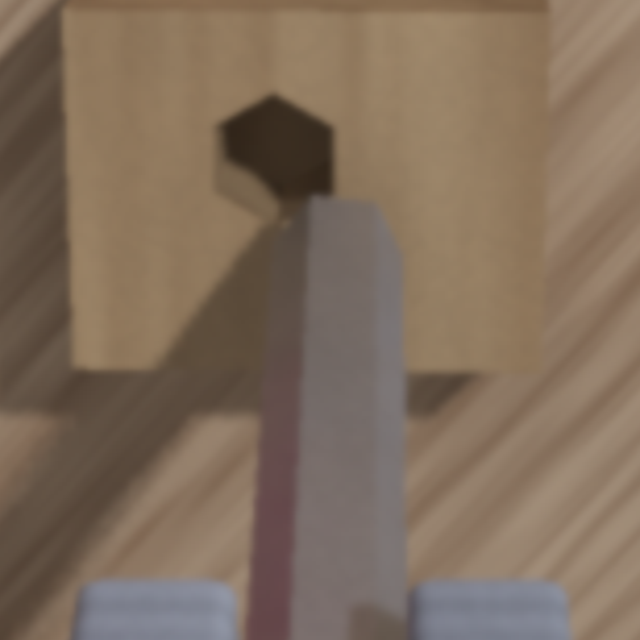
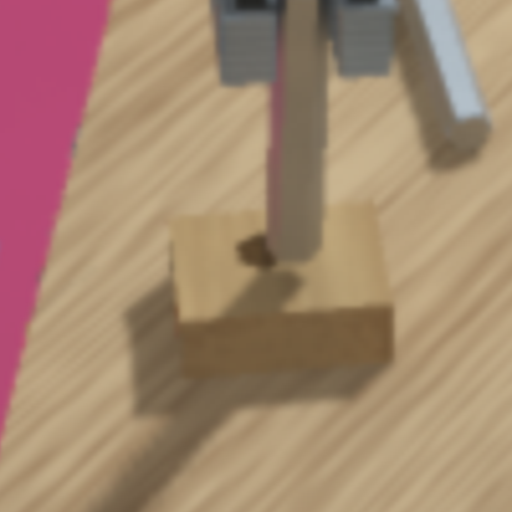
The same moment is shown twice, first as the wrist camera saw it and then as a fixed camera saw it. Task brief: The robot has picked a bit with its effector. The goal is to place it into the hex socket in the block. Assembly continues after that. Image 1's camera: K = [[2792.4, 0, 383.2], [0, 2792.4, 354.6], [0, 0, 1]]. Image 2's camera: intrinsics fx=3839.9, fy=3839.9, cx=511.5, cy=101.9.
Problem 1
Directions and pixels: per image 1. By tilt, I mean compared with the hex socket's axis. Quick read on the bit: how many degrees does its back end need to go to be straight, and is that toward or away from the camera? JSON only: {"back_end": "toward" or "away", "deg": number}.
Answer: {"back_end": "toward", "deg": 12}
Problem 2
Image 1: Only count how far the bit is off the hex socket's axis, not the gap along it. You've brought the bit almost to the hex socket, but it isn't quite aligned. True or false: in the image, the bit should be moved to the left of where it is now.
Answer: True
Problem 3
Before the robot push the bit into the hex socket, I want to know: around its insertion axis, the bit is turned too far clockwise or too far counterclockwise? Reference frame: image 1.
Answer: Too far counterclockwise
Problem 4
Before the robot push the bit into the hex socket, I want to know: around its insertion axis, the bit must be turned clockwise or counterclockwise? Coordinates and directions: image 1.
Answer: Clockwise
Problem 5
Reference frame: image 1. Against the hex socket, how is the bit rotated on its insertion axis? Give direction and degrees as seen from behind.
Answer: Anticlockwise 24°
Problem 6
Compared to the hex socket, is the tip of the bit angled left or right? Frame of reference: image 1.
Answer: Left.
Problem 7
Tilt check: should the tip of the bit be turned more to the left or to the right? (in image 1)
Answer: right
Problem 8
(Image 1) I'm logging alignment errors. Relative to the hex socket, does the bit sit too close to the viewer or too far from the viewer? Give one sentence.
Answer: It sits too far from the viewer.
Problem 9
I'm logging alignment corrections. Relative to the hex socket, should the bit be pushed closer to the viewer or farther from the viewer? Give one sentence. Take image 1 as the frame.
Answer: It should be pushed closer to the viewer.
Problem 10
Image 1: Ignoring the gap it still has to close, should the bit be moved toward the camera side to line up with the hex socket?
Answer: Yes
